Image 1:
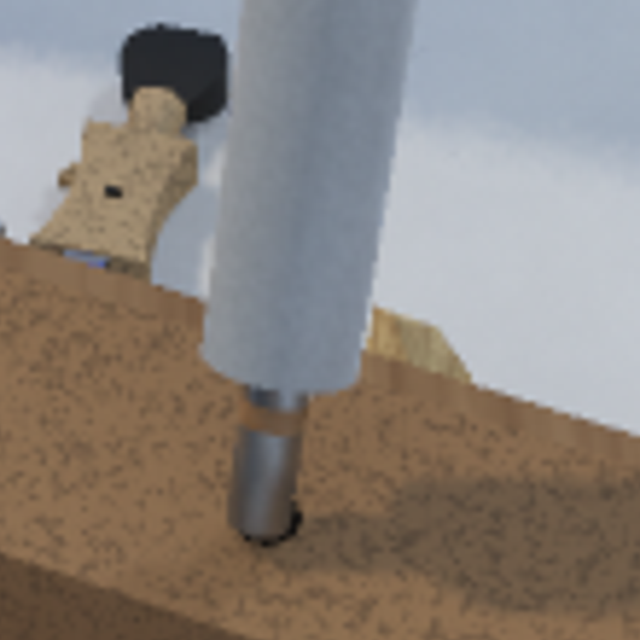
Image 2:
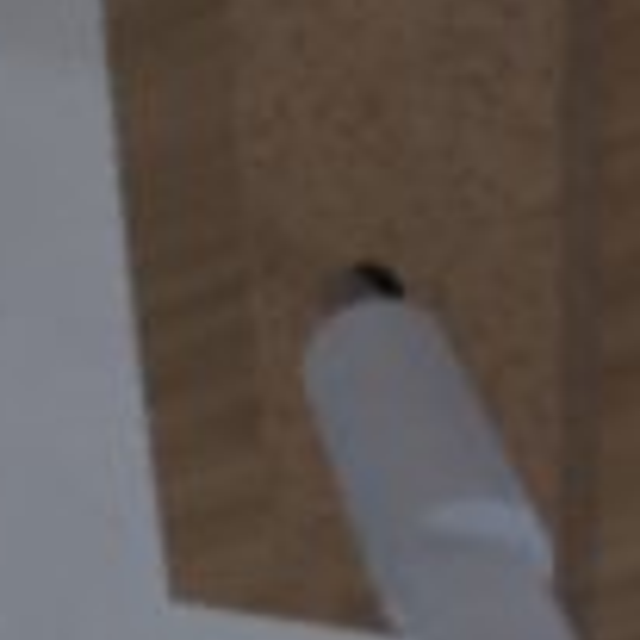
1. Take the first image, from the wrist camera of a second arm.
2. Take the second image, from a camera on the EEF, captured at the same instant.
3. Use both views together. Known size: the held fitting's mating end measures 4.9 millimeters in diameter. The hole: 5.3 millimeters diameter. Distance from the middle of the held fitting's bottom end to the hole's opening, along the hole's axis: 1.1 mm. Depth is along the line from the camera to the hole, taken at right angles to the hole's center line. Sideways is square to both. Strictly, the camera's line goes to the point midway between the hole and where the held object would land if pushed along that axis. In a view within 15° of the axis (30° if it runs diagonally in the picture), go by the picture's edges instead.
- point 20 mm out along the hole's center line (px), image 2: [291, 422]
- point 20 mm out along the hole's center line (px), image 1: [258, 314]

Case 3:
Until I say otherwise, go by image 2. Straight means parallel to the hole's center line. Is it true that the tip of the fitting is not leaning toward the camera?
Yes
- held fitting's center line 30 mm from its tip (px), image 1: [317, 92]

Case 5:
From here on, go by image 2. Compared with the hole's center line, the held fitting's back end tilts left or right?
right

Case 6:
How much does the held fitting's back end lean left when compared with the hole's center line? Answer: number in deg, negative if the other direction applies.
-23

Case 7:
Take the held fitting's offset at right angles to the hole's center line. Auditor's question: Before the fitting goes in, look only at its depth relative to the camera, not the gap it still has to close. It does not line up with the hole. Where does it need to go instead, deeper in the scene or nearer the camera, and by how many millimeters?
Nearer the camera, 1 mm

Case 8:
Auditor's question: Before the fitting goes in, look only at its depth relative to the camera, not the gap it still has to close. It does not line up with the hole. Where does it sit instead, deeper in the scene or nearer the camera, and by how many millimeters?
Deeper in the scene, 1 mm
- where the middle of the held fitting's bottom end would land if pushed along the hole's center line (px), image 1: [257, 536]
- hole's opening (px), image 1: [267, 517]
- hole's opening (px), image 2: [372, 291]
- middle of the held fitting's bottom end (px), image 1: [257, 526]
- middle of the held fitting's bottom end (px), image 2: [346, 296]
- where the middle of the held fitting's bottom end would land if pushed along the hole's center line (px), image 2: [350, 289]
